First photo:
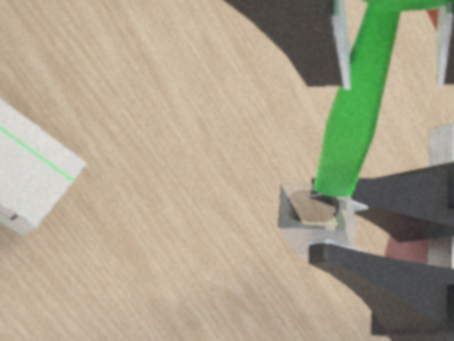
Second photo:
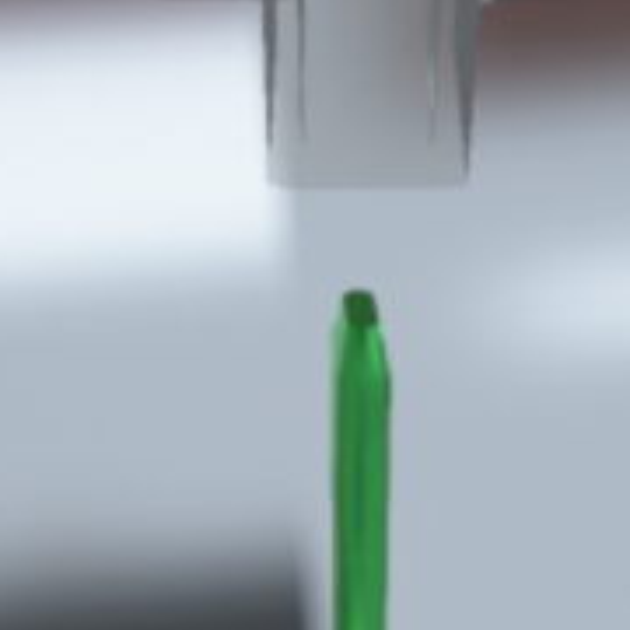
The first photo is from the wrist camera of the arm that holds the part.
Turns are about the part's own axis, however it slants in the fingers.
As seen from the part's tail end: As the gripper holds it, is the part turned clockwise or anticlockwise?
Clockwise
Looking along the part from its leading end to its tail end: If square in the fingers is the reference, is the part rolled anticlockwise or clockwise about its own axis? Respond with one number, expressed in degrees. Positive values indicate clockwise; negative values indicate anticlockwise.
-7.9
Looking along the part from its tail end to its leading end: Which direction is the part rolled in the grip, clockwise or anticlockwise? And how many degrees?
7.9 degrees clockwise
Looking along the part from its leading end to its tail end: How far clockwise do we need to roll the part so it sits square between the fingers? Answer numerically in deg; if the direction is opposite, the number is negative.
+7.9
